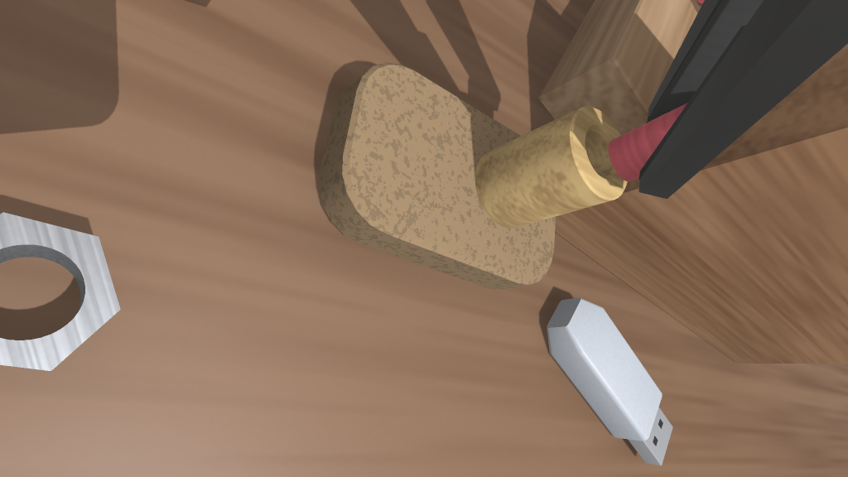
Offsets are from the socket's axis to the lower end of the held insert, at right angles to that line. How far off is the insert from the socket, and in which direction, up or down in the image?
3 mm down
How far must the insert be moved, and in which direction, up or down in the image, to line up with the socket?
3 mm up
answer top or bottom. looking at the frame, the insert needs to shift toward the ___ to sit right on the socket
top
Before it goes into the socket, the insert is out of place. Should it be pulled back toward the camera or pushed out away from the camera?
Pulled back
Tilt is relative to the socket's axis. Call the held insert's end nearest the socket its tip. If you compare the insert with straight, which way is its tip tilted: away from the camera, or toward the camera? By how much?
Toward the camera, 5 degrees
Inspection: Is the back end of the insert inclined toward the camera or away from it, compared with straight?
The back end is inclined 5° away from the camera.
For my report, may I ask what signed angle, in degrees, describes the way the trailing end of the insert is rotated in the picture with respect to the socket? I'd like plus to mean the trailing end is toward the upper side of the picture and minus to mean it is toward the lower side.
+5°
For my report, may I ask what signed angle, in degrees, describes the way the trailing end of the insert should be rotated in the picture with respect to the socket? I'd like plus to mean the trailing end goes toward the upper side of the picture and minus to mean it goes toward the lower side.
-5°
